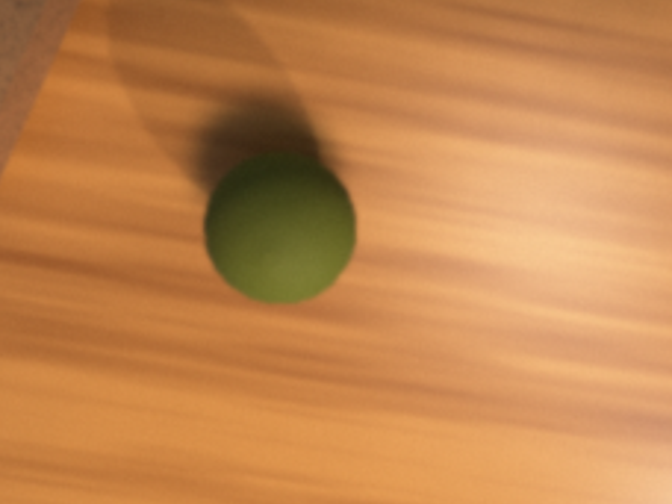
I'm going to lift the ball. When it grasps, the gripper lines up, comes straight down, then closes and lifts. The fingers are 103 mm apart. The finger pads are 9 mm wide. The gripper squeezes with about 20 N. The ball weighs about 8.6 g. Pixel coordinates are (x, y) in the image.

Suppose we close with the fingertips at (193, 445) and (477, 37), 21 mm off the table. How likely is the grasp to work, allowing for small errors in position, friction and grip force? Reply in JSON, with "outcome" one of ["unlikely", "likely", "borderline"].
{"outcome": "borderline"}
